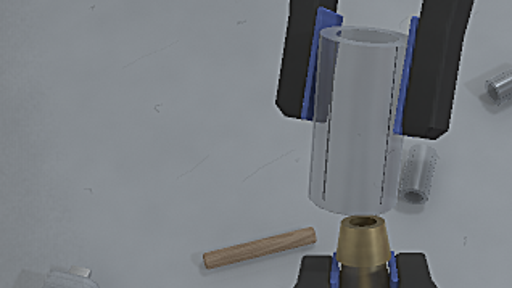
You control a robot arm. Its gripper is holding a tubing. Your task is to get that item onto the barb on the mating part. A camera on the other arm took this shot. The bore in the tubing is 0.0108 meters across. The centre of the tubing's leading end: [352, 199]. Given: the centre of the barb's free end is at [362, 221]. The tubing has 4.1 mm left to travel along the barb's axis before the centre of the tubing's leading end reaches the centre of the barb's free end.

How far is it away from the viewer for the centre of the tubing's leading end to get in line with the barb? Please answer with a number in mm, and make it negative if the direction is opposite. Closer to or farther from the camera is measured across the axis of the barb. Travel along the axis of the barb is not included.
-0.9
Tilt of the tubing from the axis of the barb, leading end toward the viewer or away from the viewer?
Away
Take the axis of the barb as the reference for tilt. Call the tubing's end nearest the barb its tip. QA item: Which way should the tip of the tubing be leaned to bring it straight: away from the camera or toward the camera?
The tip should be leaned 3° toward the camera.
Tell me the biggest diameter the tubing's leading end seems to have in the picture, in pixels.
88 px
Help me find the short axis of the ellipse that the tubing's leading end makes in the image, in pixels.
32 px
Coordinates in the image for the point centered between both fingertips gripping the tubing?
[358, 128]
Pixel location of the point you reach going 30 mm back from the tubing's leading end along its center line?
[367, 37]
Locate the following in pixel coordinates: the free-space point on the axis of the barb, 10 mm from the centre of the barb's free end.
[361, 169]
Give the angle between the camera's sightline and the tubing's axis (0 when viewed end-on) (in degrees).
68°
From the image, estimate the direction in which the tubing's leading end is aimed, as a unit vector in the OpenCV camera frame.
[-0.09, 0.93, 0.37]
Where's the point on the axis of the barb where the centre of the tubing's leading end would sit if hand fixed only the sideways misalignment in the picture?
[362, 200]
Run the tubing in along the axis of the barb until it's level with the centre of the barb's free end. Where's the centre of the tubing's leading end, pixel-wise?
[352, 220]
